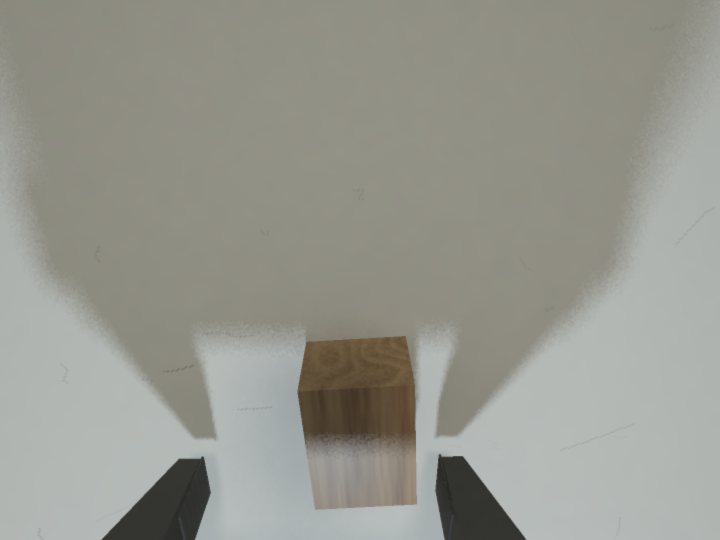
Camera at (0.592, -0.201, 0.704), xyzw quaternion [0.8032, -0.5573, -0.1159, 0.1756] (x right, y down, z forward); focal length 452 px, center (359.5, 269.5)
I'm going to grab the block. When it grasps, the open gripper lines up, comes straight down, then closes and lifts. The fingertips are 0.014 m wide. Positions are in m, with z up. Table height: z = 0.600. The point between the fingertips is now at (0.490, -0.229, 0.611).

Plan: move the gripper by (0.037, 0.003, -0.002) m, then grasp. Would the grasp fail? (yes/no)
no

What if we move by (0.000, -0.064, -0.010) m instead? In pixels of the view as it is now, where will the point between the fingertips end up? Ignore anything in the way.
(510, 498)

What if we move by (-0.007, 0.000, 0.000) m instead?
(314, 489)

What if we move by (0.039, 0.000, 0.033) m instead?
(377, 478)
